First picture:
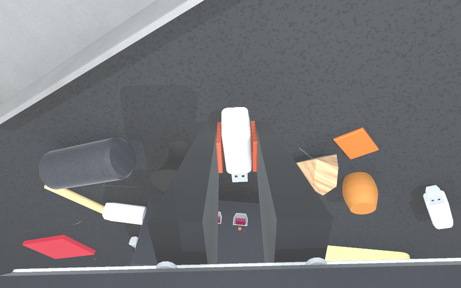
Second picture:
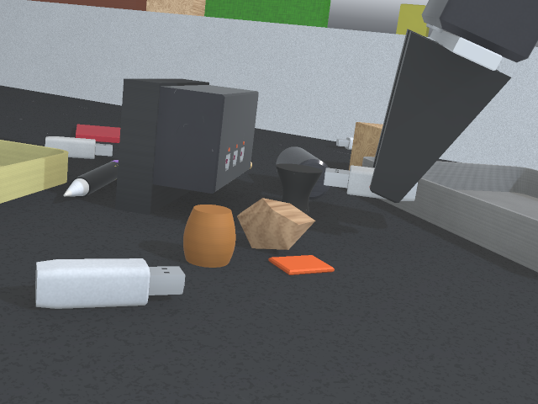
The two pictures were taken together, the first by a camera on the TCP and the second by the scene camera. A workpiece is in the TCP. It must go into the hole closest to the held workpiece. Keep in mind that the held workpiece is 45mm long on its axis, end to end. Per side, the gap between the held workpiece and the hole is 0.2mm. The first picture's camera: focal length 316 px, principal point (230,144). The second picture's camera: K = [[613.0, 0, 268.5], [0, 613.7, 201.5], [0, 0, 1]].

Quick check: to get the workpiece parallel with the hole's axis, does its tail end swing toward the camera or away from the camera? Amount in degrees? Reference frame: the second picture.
Toward, 3 deg
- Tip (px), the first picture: (239,176)
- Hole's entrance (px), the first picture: (240,219)
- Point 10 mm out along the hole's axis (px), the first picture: (240,212)
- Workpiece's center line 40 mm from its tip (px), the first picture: (235,125)
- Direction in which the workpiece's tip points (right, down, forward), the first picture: [0.07, 0.62, 0.78]
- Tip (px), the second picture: (324,176)
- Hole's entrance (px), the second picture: (227,162)
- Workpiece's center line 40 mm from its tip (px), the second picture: (404,186)
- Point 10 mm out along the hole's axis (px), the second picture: (246,165)
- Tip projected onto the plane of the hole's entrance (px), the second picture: (227,162)
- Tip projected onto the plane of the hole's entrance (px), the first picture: (239,219)
